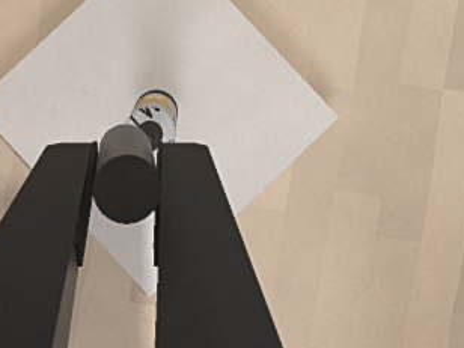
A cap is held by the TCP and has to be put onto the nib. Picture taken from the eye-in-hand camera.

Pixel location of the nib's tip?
(146, 143)
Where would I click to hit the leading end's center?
(125, 150)
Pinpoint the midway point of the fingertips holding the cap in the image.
(127, 150)
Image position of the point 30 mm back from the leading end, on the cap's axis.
(126, 178)
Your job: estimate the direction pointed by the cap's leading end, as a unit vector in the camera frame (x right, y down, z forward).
[-0.07, 0.05, 1.00]
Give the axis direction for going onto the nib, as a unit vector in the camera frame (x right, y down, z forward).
[0.00, 0.05, 1.00]
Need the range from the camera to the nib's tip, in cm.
18.7 cm
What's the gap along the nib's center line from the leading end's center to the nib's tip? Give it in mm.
Can't tell exactly when looking along the axis: probably 20 to 40 mm. A look from the side would settle it.
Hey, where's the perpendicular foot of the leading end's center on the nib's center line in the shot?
(141, 161)
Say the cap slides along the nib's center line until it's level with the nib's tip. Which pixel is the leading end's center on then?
(132, 133)
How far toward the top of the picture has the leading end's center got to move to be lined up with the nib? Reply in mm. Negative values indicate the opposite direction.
-2.1
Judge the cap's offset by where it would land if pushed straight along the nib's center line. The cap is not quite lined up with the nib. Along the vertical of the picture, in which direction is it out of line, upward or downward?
Upward
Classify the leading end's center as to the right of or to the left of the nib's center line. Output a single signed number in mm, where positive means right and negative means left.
-3.1
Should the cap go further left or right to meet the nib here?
right
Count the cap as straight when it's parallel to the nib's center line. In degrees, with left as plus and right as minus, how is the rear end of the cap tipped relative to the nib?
-4°
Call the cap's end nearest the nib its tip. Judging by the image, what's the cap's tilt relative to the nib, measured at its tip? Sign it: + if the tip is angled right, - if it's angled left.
-4°
